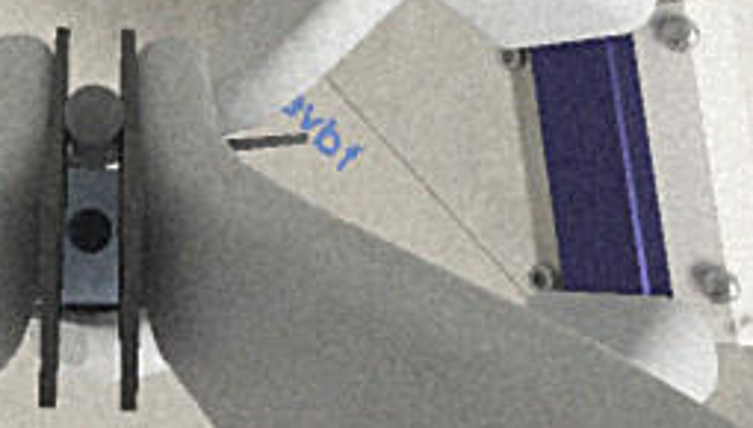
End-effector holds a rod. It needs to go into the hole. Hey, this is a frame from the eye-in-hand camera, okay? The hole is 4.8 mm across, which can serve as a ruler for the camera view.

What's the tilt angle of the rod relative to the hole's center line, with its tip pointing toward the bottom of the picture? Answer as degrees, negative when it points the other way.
1
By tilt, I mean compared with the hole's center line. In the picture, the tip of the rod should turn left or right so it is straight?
right
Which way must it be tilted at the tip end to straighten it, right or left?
right
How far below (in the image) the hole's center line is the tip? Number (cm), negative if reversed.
-0.8
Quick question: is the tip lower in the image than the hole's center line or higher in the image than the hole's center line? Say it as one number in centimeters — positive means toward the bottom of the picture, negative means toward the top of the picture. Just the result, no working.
-0.8
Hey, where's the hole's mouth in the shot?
(89, 230)
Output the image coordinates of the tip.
(93, 149)
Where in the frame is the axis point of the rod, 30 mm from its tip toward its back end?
(93, 124)
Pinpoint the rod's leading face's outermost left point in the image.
(71, 149)
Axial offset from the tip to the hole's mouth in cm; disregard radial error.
Hard to tell from nearly end-on: roughly 0 to 1.5 cm. A look from the side would help.
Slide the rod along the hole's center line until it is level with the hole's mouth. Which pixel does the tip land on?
(93, 150)
